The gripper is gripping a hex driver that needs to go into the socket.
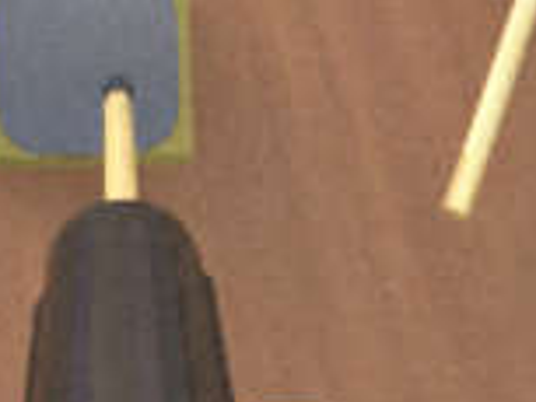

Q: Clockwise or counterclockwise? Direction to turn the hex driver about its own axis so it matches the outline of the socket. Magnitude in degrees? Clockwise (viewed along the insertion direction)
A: Unclear from this view: somewhere between 16 degrees clockwise and 18 degrees counterclockwise. A closer look or another angle would help.
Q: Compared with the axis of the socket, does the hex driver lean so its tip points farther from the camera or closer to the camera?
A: Closer
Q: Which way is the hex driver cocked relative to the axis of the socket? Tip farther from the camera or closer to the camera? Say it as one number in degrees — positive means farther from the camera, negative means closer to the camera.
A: -2
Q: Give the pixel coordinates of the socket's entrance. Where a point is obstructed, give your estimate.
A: (117, 91)
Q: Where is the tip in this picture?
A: (118, 102)
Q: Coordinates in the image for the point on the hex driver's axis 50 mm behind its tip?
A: (122, 230)
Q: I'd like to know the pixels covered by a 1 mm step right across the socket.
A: 6.1
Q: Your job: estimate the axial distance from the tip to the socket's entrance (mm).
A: 6.9 mm
